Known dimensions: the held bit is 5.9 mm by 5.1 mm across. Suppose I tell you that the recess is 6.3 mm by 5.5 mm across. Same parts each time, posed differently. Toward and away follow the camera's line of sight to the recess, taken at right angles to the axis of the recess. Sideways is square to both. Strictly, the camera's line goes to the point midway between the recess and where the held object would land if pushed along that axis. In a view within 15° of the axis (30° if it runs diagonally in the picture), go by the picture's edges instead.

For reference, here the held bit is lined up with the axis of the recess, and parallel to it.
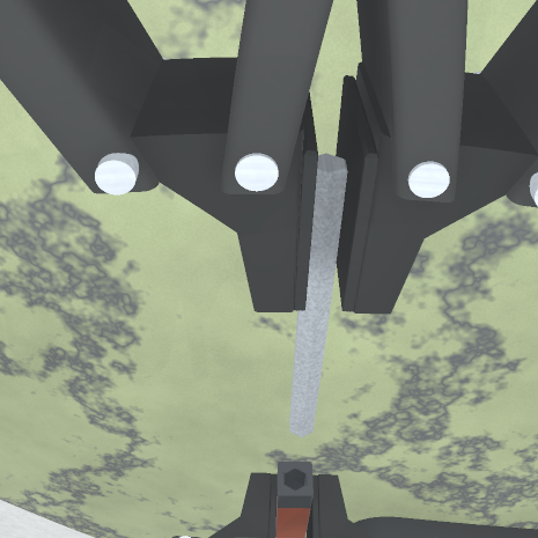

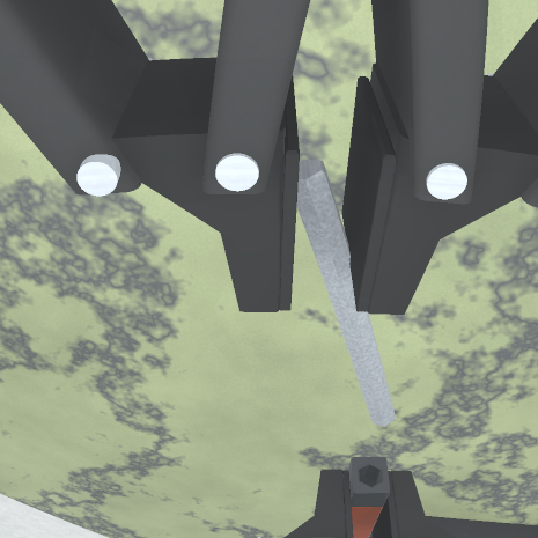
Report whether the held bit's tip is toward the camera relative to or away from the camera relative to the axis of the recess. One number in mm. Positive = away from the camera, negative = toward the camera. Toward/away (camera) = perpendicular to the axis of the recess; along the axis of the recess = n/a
4.4

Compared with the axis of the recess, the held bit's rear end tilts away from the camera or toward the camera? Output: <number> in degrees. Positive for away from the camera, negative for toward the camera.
-9
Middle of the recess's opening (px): (370, 474)
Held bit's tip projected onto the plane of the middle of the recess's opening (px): (369, 458)
